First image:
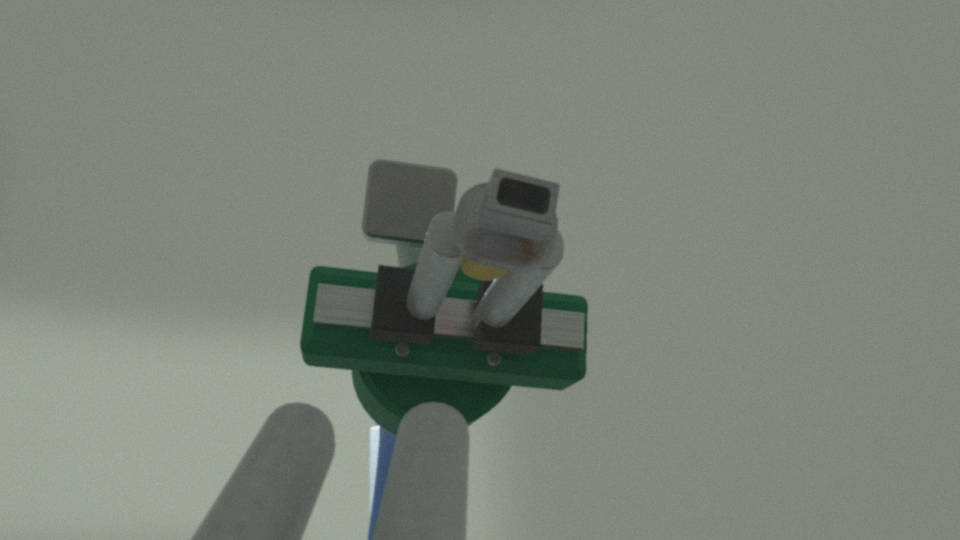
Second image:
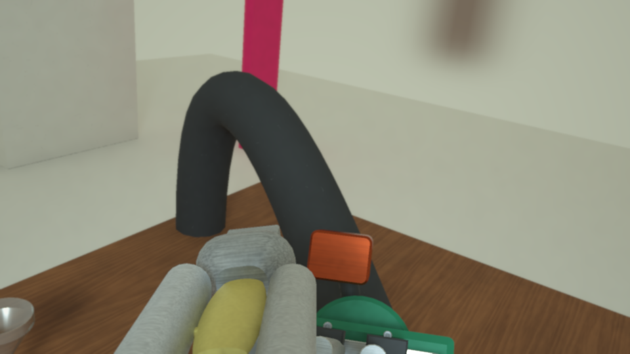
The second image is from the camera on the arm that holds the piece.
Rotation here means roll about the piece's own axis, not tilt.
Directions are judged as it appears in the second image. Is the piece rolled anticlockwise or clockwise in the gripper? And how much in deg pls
Anticlockwise, 6°
